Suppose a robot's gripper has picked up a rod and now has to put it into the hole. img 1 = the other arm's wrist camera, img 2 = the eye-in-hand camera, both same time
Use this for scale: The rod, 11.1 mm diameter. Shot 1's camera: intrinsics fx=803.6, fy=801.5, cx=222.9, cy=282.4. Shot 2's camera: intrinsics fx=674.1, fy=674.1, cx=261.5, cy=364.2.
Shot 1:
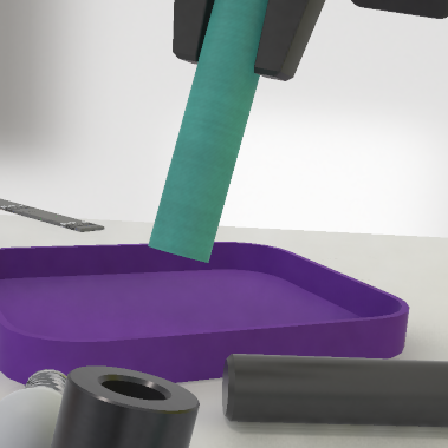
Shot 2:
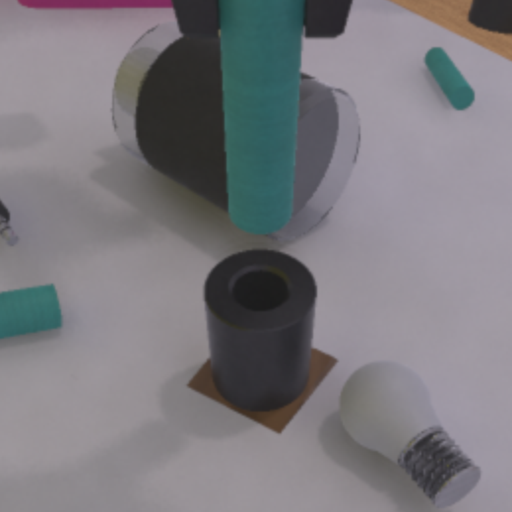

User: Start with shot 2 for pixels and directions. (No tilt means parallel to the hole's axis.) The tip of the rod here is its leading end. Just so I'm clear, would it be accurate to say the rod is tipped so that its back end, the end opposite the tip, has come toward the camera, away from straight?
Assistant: Yes
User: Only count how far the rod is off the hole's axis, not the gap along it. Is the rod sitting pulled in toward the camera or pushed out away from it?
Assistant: Pulled in toward the camera, 5 mm.
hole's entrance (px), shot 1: (134, 387)
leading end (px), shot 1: (178, 254)
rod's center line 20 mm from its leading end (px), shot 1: (208, 145)
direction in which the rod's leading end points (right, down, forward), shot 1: [-0.27, 0.96, 0.04]
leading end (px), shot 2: (260, 210)
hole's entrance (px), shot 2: (260, 287)
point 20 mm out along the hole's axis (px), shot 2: (260, 212)
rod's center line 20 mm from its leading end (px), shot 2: (261, 114)
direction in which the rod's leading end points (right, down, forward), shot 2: [-0.01, 0.54, 0.84]
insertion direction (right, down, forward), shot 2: [0.00, 0.60, 0.80]
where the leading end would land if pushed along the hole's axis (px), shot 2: (260, 303)
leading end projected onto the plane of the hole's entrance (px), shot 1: (146, 383)
